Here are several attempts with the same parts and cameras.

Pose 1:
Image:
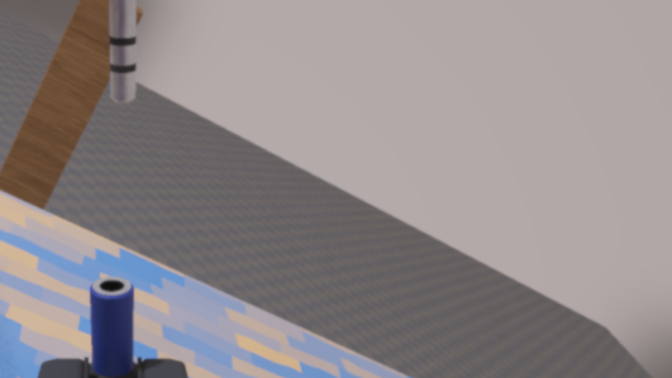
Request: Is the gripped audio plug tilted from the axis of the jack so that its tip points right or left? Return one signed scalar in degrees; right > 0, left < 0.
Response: 0
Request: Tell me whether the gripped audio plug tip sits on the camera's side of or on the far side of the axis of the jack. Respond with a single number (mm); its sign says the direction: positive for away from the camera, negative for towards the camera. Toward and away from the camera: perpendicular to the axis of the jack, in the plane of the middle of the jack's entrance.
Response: 1
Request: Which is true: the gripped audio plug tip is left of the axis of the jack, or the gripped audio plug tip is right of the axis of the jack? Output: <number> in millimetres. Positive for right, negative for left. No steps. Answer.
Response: 2
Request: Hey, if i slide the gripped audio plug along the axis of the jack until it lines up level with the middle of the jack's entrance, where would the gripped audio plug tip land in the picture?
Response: (123, 282)
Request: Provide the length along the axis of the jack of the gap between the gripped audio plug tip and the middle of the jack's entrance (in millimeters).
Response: 29 mm

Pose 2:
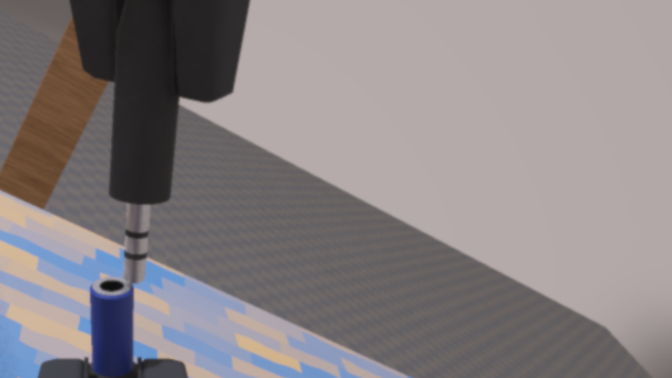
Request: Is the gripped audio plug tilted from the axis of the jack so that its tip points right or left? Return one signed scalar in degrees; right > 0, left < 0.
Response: -4
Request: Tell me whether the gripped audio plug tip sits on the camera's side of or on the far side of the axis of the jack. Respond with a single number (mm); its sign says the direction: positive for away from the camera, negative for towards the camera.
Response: 0
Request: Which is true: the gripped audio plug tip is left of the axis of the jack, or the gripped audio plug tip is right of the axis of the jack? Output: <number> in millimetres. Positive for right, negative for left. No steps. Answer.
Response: 3
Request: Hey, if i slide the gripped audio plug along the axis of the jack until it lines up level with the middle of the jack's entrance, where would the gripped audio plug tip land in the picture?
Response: (133, 284)
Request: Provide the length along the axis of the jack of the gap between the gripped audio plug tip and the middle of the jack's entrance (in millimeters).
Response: 1 mm
